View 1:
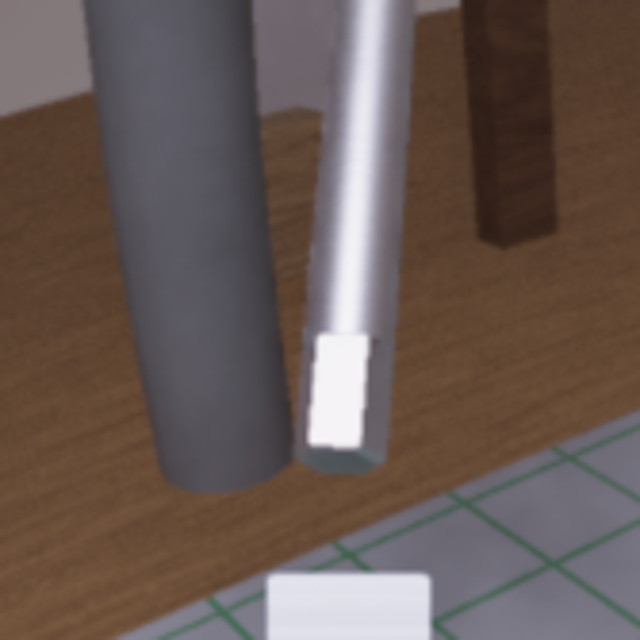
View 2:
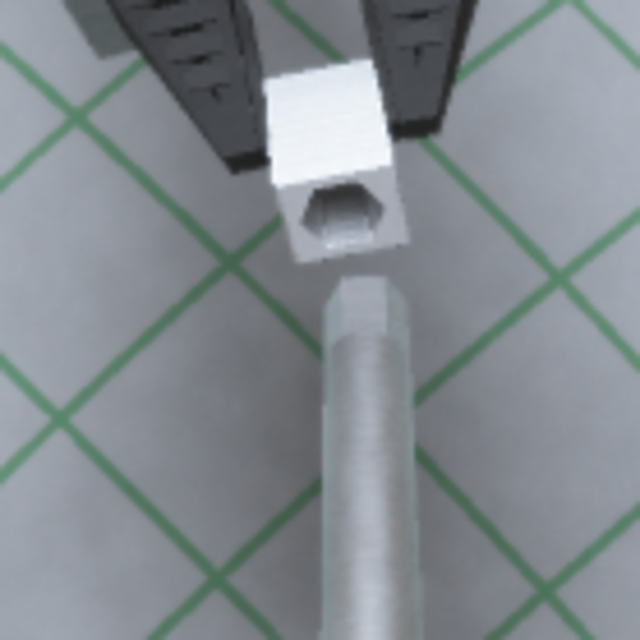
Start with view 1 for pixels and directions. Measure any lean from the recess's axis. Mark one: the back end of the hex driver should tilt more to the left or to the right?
left

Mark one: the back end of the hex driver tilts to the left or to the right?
right

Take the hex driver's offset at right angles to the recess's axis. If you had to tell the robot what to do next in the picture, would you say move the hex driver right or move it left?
I'd say move it right.

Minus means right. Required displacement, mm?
-1 mm

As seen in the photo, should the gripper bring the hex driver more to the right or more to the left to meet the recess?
It should bring it more to the right.

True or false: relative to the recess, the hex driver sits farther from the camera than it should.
True

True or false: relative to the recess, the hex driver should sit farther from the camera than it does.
False
